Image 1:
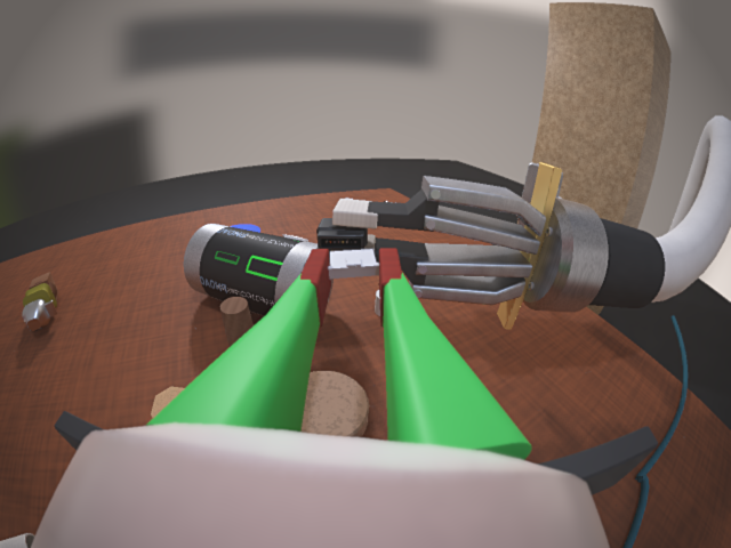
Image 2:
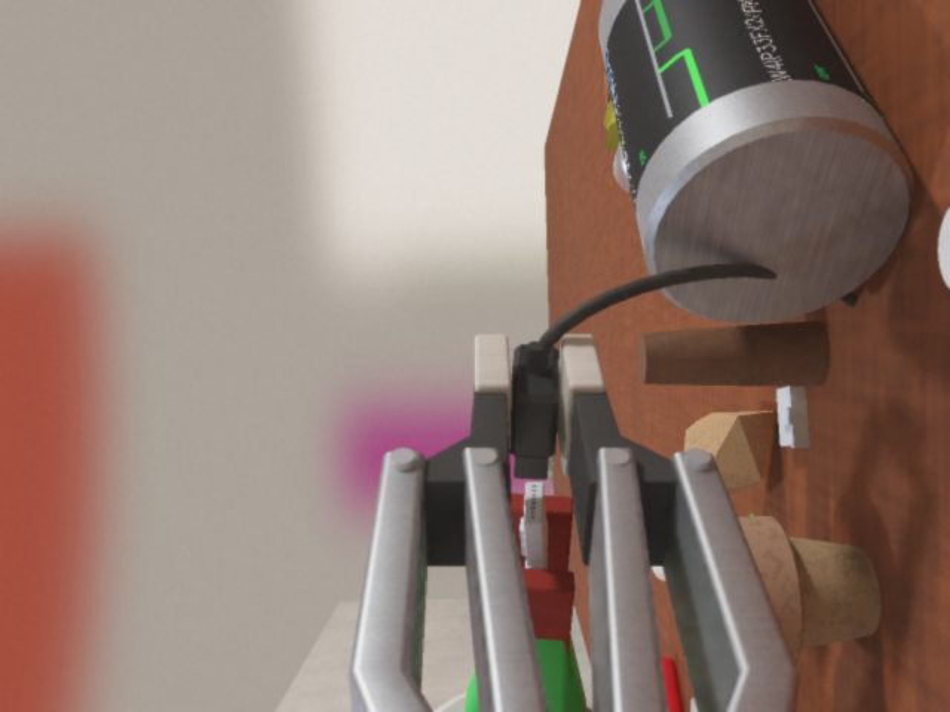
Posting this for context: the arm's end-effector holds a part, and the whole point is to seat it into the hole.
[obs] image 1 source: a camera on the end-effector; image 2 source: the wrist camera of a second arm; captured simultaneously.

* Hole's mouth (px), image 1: (340, 243)
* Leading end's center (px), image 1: (351, 254)
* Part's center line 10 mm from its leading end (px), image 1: (353, 266)
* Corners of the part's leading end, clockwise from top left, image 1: (330, 251), (372, 248), (372, 257), (330, 260)
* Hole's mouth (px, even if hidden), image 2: (531, 452)
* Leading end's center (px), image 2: (533, 501)
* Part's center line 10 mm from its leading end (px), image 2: (536, 535)
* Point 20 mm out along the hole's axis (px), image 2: (528, 515)
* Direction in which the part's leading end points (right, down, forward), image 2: [-0.09, -0.92, -0.37]
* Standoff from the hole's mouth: 11 mm
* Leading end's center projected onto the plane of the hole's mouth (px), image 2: (535, 466)
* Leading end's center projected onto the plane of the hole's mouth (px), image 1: (352, 245)

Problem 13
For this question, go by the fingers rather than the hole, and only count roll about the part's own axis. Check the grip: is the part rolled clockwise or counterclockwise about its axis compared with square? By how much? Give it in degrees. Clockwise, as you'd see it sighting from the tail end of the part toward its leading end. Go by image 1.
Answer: 0°

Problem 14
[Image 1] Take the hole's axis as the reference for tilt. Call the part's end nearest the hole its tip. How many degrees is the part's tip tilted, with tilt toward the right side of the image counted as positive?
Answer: -8°

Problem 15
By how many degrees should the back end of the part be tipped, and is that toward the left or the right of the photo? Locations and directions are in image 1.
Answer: 8°, toward the left.

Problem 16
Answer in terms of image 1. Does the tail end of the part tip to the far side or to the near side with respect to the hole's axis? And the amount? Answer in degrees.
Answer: 5° to the far side

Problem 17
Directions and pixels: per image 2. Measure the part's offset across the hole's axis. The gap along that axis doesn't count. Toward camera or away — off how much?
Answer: 6 mm toward the camera.

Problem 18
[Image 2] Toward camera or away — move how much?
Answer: 6 mm away from the camera.

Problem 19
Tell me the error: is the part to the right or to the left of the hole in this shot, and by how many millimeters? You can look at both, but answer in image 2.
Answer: To the right, 1 millimeter

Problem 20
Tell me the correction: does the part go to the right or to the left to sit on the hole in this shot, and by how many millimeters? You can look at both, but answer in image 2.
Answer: To the left, 1 millimeter
